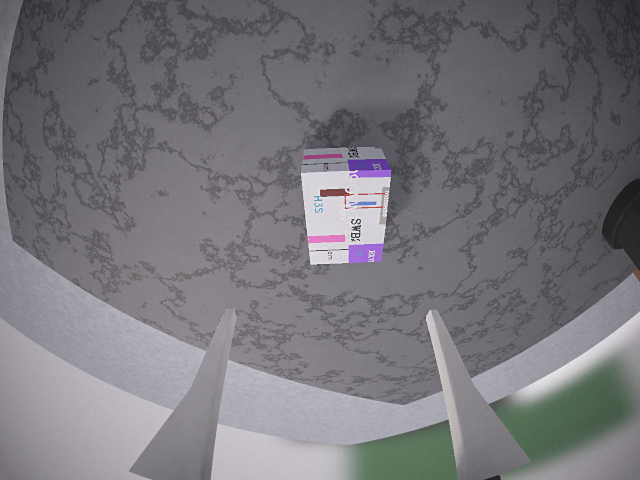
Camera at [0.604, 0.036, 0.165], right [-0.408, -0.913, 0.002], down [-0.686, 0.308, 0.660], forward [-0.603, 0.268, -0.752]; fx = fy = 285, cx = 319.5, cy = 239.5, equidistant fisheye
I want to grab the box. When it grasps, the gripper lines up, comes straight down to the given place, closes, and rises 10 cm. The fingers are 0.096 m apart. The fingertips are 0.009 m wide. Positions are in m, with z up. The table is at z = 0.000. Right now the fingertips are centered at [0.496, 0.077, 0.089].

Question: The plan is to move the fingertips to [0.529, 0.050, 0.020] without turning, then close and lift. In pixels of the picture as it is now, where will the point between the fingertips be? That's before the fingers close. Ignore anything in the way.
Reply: [350, 169]

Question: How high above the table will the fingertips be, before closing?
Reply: 0.020 m

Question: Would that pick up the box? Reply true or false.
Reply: true

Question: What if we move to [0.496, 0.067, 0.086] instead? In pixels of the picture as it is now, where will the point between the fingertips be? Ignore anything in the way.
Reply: [351, 305]

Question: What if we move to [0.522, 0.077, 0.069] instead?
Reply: [311, 251]

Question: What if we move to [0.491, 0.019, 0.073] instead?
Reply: [442, 262]

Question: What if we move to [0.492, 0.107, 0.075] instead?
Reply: [284, 309]

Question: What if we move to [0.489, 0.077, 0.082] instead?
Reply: [338, 310]

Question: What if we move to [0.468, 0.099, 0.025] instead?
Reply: [316, 267]

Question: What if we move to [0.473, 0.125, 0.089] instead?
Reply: [272, 352]
